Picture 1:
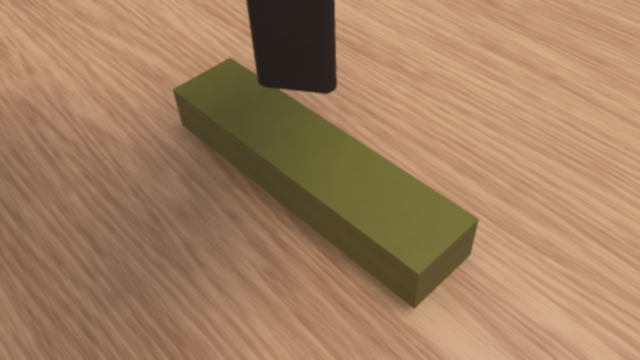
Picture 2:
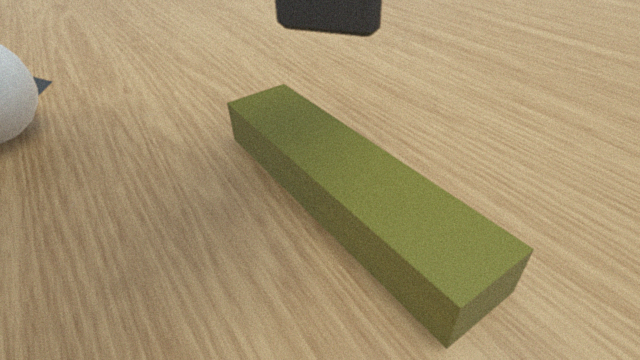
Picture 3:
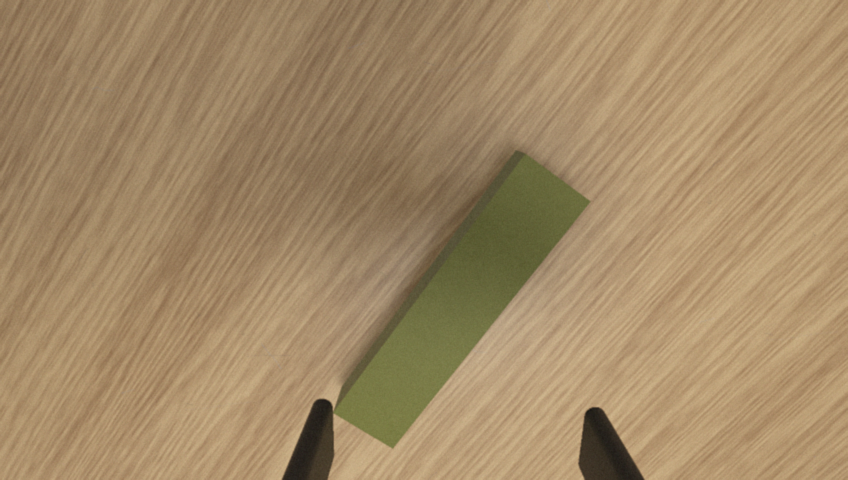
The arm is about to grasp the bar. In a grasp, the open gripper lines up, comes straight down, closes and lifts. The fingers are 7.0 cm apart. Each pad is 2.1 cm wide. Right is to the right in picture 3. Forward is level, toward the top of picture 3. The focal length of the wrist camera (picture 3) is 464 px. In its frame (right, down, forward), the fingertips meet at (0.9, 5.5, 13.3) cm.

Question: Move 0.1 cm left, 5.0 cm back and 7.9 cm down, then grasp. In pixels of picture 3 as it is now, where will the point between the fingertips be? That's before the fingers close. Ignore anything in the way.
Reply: (443, 414)

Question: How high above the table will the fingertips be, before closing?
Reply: 0.3 cm

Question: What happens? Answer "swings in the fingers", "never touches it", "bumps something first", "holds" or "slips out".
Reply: bumps something first

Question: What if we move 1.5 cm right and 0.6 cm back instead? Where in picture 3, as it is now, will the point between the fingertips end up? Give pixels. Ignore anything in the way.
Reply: (509, 451)
